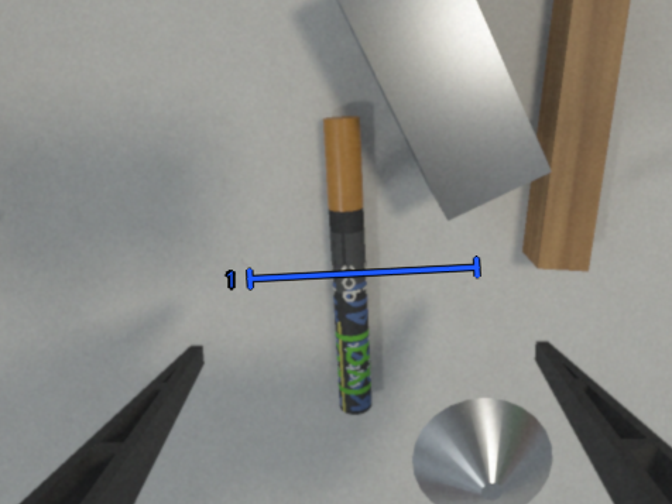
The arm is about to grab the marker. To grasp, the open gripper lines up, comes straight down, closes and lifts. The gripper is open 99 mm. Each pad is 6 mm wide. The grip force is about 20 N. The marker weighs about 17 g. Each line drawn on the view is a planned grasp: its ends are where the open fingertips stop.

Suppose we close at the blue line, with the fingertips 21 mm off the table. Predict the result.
The fingers miss it, and close on air.
